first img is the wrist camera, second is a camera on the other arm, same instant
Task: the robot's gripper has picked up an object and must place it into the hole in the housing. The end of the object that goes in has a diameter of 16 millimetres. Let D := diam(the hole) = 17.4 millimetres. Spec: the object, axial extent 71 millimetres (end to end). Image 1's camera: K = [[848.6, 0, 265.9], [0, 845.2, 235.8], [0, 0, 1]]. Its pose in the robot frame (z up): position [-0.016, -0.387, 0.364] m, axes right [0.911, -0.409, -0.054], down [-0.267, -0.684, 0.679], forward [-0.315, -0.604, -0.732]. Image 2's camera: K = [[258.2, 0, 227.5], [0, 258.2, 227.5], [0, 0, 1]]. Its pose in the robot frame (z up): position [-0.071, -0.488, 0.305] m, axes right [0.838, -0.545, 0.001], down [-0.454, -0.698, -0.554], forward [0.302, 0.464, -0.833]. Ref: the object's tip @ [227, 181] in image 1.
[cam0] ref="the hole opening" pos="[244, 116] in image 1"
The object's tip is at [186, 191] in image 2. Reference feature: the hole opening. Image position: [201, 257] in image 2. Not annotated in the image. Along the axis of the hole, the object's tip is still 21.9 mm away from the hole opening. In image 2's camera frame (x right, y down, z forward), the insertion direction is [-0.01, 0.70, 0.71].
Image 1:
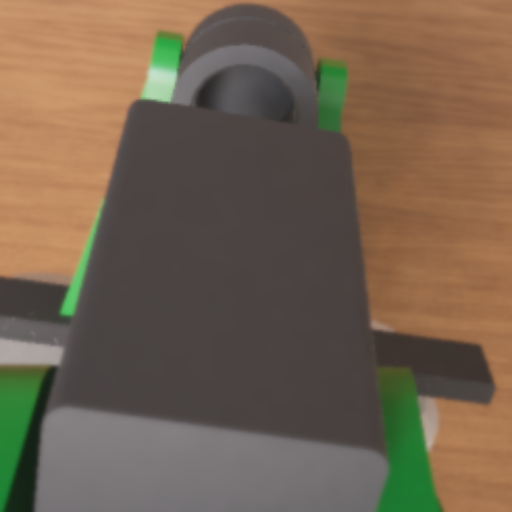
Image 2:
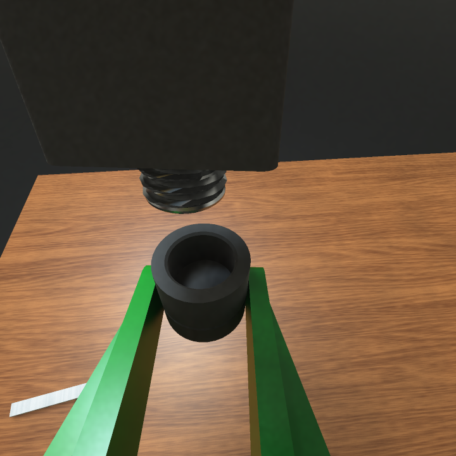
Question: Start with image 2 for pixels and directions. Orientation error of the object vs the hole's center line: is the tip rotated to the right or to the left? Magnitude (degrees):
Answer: Left, 1°
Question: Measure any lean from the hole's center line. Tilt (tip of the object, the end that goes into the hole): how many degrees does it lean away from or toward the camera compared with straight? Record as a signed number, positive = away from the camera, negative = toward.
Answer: -6°
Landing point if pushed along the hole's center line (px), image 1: [233, 120]
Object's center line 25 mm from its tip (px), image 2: [169, 29]
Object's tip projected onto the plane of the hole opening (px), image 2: [194, 260]
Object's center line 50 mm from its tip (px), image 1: [210, 384]
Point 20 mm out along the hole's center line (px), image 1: [239, 171]
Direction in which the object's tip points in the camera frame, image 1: [-0.01, -0.45, 0.89]
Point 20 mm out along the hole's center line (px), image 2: [195, 196]
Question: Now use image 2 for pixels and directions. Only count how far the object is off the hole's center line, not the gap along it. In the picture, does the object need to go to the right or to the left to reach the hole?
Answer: It needs to go to the right.
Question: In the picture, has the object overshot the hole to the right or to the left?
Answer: It has overshot to the left.
